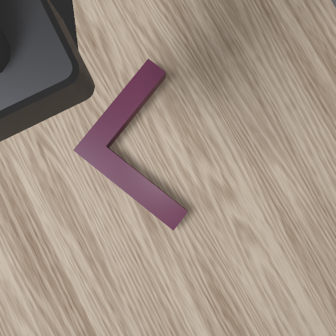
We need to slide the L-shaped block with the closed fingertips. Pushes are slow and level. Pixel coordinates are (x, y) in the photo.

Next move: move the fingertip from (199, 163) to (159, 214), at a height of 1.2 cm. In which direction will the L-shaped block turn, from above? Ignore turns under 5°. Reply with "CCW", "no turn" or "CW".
CW
